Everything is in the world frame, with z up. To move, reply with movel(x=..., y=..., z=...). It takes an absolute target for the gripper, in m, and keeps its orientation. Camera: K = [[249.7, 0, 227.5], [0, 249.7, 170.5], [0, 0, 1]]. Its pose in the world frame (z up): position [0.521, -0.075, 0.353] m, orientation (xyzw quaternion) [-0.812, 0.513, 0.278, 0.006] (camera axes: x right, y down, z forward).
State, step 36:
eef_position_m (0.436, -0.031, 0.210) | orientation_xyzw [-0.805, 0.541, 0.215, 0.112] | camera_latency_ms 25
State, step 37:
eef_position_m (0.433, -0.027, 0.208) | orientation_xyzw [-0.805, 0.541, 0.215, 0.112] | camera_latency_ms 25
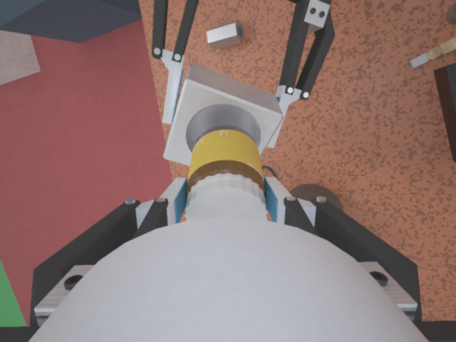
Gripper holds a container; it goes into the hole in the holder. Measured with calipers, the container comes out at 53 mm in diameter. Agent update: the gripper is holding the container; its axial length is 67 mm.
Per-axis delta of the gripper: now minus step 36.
(-0.003, 0.004, -0.002)

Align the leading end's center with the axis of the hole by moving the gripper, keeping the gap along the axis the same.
movel(x=0.439, y=-0.024, z=0.211)
